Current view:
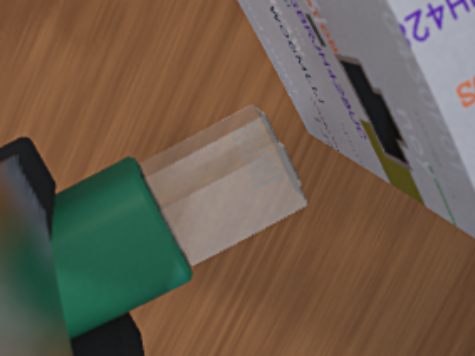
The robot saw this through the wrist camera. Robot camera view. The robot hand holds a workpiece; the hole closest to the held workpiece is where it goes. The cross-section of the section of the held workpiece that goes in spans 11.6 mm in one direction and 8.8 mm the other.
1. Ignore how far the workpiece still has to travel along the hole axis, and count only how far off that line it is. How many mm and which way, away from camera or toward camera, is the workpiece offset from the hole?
3.1 mm away from the camera.
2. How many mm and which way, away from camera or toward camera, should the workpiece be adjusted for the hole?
3.1 mm toward the camera.
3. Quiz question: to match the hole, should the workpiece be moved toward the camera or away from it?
Toward it
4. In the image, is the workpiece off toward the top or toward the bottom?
Top
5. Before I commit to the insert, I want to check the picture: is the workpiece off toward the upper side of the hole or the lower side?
It's off toward the upper side in the picture.
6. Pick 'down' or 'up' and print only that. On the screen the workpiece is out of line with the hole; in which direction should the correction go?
down
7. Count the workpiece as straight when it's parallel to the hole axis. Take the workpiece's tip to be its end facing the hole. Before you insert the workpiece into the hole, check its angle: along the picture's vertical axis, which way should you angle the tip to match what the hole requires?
Up
